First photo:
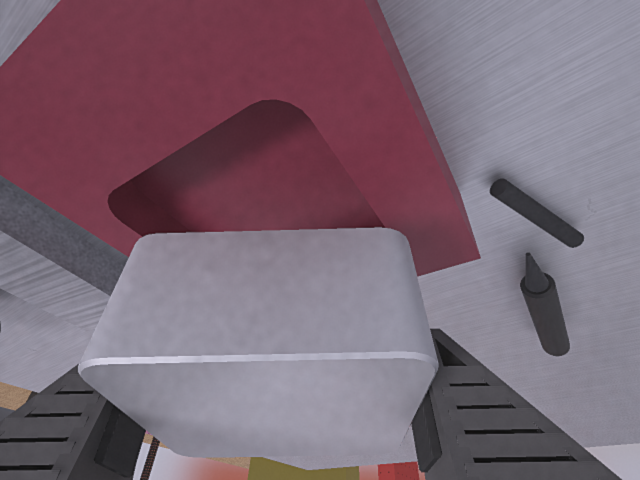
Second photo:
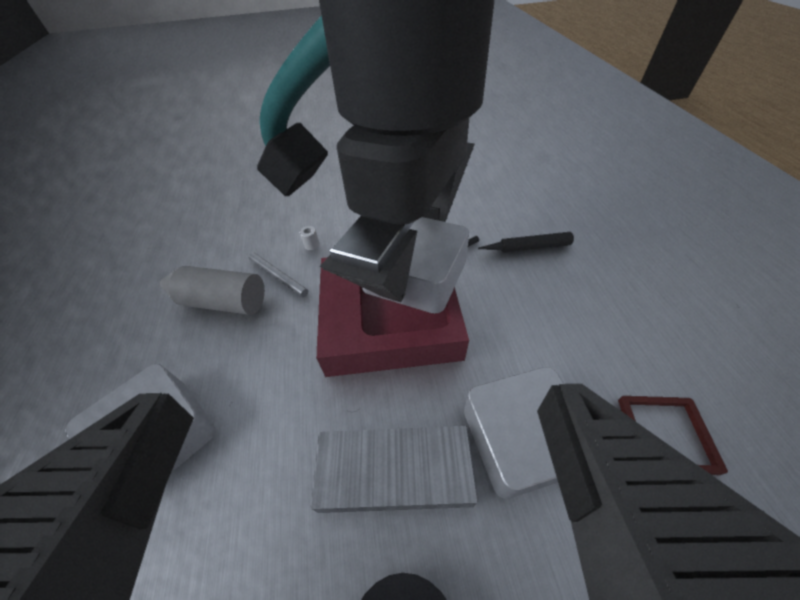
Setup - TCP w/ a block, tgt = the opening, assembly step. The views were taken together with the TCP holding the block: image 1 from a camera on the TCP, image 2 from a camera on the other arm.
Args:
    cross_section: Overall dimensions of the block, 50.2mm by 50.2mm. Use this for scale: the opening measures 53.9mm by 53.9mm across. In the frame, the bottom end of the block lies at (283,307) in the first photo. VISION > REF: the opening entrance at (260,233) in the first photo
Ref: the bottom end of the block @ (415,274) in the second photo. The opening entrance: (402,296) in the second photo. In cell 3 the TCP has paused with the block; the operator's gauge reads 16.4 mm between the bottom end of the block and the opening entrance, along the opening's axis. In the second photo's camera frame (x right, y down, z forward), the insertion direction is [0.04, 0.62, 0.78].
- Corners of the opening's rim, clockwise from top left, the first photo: (93,202), (285,82), (408,261), (248,310)
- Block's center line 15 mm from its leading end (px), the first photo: (278,373)
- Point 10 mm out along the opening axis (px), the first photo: (253,266)
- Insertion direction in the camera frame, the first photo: [0.05, -0.75, 0.66]
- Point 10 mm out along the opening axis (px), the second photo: (401,286)
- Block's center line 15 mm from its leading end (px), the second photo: (415,255)
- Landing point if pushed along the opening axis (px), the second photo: (415,292)
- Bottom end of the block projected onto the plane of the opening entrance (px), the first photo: (290,251)
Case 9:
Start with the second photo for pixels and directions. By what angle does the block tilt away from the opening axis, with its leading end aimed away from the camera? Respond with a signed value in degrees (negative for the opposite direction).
-4
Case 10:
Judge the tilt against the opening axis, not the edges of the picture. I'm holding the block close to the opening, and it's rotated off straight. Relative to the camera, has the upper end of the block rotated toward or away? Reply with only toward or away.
away
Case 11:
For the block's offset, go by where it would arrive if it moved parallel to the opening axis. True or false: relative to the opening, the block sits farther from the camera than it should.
True
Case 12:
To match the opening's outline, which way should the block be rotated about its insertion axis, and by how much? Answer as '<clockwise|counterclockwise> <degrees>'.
counterclockwise 30
